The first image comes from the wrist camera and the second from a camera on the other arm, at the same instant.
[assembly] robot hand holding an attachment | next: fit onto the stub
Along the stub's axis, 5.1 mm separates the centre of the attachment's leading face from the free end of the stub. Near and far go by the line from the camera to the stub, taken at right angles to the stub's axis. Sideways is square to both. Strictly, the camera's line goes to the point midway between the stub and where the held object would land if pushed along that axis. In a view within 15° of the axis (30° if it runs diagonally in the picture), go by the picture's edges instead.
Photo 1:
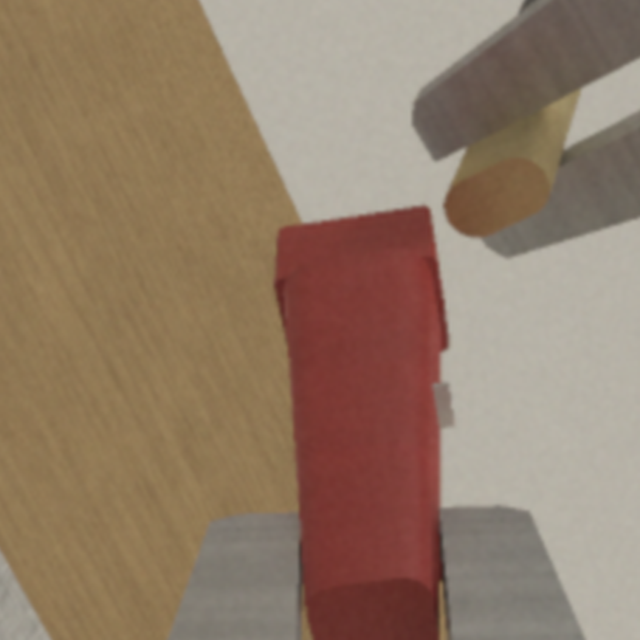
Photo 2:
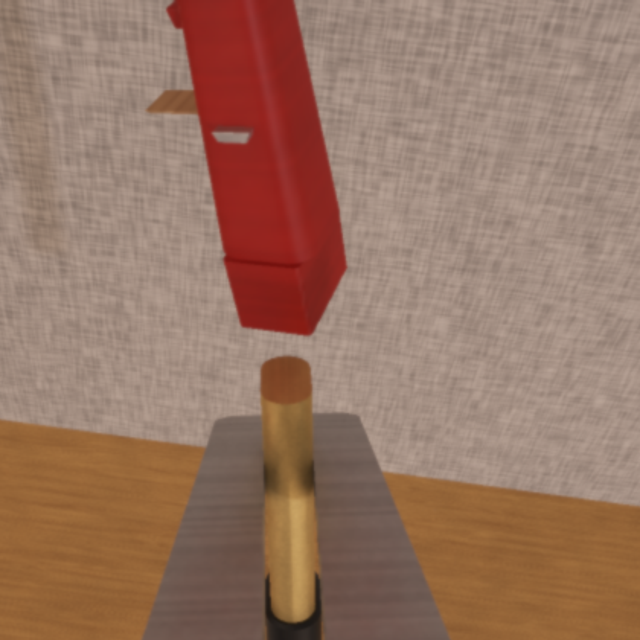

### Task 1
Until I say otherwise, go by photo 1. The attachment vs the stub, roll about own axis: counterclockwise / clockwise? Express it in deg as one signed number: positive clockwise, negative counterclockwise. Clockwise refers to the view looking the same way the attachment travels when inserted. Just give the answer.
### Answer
23

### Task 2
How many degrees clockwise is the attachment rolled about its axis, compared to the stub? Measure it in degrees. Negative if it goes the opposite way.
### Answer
23

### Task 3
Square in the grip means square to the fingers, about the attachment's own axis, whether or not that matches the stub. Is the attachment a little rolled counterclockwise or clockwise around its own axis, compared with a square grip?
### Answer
Counterclockwise

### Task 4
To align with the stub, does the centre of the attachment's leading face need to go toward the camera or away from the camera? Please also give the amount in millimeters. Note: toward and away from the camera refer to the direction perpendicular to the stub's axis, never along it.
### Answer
Toward, 11.6 mm

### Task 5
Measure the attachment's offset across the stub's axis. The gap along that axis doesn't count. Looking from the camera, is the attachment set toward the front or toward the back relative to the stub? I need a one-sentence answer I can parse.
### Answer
It is set toward the back.

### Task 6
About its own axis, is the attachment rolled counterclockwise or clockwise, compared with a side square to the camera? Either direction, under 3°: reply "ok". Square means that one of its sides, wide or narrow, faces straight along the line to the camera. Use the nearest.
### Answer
Counterclockwise

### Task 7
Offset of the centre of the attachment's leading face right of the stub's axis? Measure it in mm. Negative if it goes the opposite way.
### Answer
-11.0

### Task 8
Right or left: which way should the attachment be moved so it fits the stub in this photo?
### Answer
right

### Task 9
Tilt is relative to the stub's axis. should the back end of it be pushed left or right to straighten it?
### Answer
left
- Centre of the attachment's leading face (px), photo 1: (361, 261)
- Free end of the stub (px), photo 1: (496, 198)
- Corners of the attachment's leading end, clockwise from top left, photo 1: (275, 226), (430, 202), (444, 294), (295, 317)
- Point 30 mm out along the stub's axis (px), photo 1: (448, 326)
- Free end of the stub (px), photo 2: (285, 379)
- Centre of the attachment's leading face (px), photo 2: (295, 296)
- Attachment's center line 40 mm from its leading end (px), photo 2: (244, 42)
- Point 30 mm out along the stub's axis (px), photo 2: (279, 173)
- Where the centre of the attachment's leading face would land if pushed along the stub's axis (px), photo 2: (296, 325)
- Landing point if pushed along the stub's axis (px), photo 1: (371, 241)
